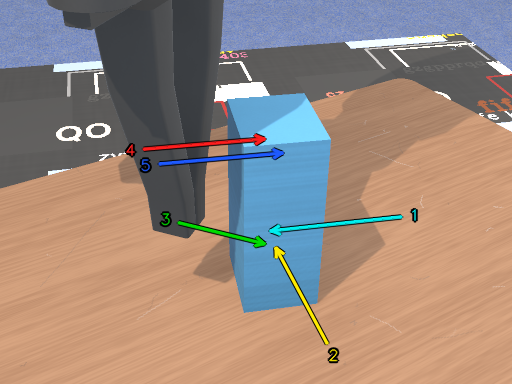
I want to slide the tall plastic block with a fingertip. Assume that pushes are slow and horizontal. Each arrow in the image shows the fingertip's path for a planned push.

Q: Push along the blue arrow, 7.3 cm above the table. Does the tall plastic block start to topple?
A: Yes
